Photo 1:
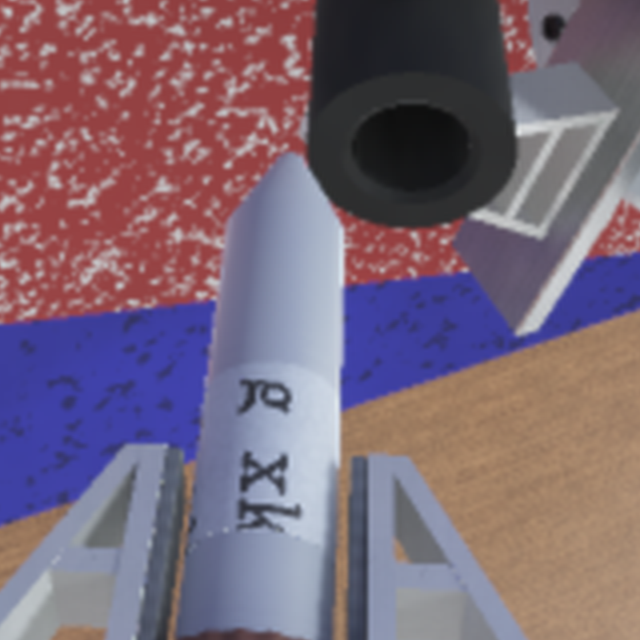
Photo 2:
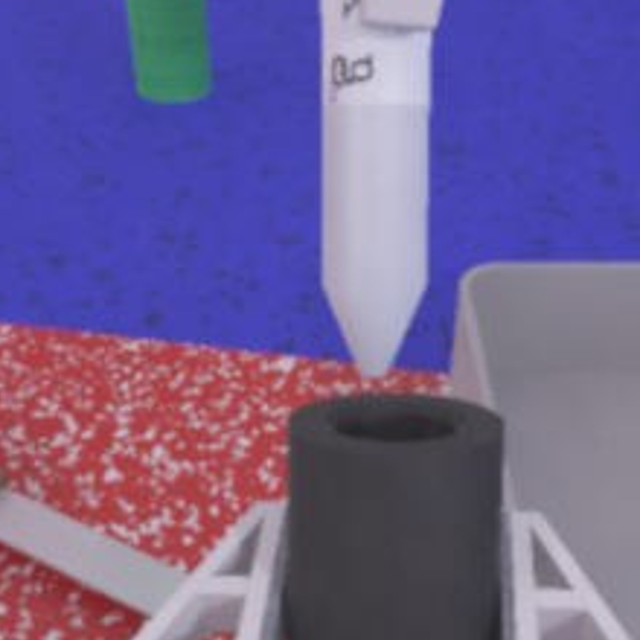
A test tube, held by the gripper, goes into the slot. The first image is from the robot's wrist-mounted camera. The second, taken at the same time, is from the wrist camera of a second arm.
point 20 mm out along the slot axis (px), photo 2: (399, 249)
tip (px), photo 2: (373, 374)
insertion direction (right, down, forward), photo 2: [-0.02, 0.99, 0.14]
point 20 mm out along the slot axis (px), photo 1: (415, 279)
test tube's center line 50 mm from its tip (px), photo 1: (261, 546)
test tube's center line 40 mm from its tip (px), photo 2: (375, 64)
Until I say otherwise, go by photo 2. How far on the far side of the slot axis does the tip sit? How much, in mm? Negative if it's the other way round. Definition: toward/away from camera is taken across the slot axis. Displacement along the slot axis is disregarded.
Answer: 14
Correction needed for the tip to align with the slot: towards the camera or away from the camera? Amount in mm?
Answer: towards, 14 mm
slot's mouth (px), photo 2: (396, 419)
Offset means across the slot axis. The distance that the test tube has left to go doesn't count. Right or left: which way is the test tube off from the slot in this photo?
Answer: It's off to the left.
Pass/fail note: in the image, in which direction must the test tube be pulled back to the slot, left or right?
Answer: Right
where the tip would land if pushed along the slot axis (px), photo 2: (373, 389)
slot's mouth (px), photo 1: (411, 155)
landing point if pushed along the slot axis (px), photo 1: (291, 151)
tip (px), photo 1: (290, 162)
